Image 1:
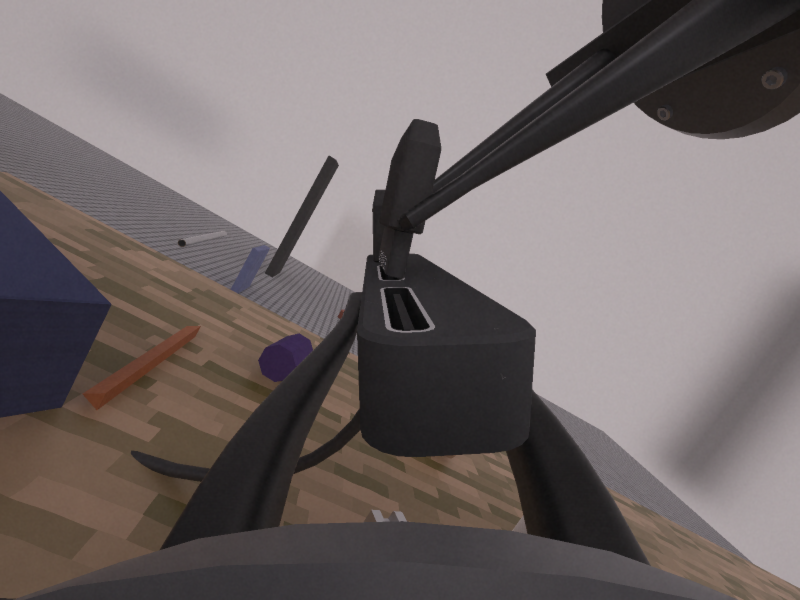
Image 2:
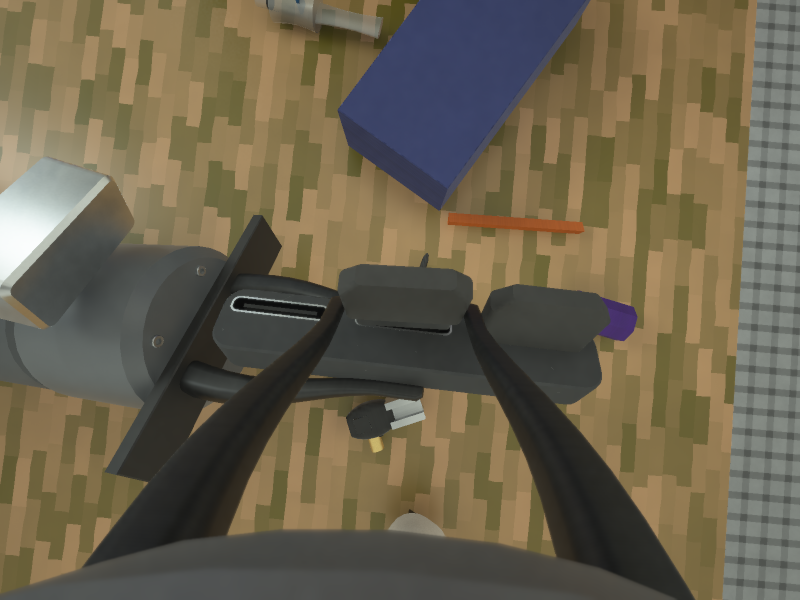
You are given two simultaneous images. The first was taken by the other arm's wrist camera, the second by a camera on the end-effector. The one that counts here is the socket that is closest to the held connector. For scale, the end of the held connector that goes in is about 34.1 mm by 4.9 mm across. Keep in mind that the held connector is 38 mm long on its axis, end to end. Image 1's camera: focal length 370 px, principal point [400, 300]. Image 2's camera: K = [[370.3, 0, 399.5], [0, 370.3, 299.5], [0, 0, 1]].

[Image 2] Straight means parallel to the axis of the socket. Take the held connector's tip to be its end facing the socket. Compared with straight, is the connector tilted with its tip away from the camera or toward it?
It's tilted with its tip away from the camera.
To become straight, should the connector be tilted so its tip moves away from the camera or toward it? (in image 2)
It should be tilted so its tip moves toward the camera.
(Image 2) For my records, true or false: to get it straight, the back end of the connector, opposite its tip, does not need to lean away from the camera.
False
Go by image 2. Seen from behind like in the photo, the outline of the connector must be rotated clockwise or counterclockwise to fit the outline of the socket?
clockwise
